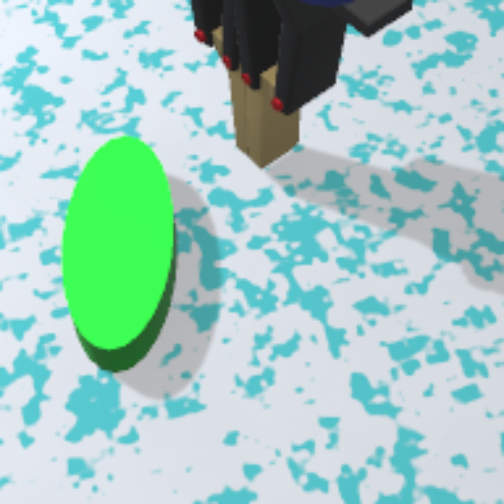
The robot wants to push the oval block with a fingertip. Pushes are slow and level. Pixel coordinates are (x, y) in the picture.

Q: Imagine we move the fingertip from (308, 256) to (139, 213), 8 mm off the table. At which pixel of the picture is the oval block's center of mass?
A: (120, 248)

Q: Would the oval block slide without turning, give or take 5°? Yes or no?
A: No
